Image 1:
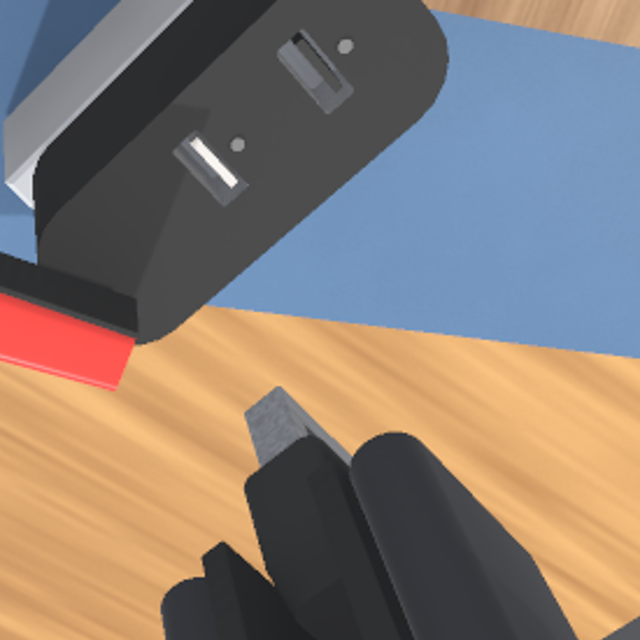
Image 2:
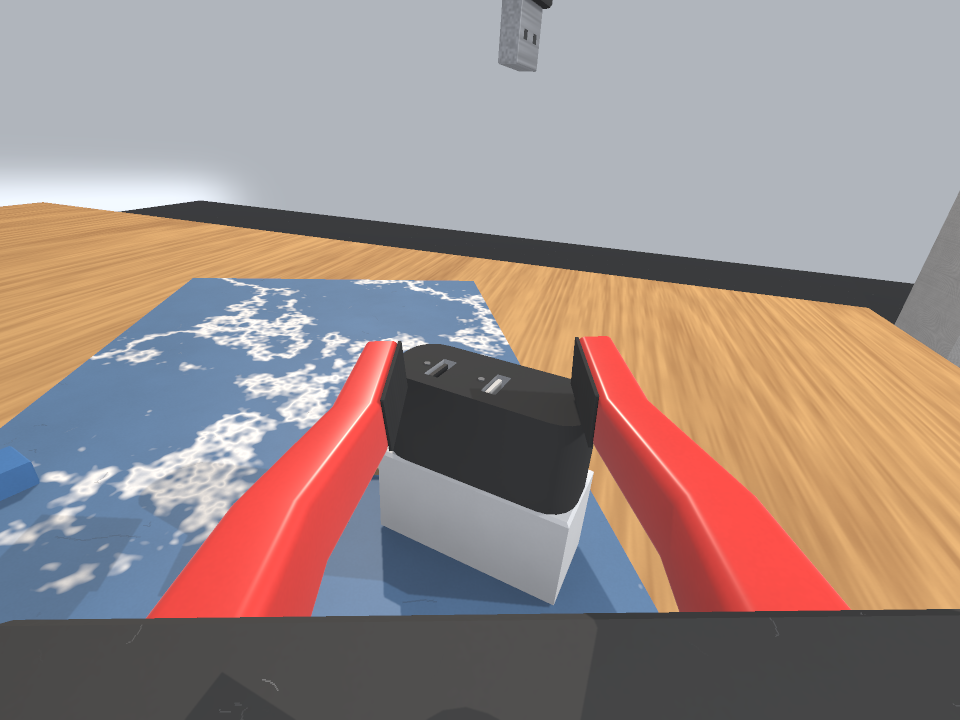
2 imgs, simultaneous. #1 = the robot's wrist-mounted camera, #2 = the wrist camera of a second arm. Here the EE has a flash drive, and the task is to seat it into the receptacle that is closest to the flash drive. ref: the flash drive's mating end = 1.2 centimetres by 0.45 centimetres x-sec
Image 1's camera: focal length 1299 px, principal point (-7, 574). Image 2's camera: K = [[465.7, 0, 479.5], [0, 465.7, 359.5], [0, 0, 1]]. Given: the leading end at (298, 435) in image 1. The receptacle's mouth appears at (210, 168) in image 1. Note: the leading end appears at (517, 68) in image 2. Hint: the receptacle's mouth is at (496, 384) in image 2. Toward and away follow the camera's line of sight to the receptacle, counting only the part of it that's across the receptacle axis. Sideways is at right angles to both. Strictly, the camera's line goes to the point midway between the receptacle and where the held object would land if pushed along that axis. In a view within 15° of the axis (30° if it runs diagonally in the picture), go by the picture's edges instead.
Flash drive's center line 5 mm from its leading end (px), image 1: (308, 462)
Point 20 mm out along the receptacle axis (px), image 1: (229, 220)
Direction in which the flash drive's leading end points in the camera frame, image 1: [0.00, -0.60, 0.80]
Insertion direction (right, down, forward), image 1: [0.00, -0.60, 0.80]
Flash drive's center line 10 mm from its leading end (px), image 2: (522, 12)
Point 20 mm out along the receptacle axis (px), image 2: (502, 322)
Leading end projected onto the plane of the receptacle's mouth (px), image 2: (490, 389)
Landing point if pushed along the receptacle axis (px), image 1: (195, 151)

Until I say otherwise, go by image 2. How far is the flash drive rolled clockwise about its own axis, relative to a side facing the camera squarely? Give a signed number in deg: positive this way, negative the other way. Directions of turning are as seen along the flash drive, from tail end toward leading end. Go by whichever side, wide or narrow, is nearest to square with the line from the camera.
23

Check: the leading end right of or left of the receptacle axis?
Left

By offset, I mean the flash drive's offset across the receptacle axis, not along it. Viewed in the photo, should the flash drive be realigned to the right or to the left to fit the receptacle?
Right

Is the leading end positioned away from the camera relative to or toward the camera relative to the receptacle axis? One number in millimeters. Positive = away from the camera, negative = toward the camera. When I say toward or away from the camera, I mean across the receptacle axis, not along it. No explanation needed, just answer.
-3

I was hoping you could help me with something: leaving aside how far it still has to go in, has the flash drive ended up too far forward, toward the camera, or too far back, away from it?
forward

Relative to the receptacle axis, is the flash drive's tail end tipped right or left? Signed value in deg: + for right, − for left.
0
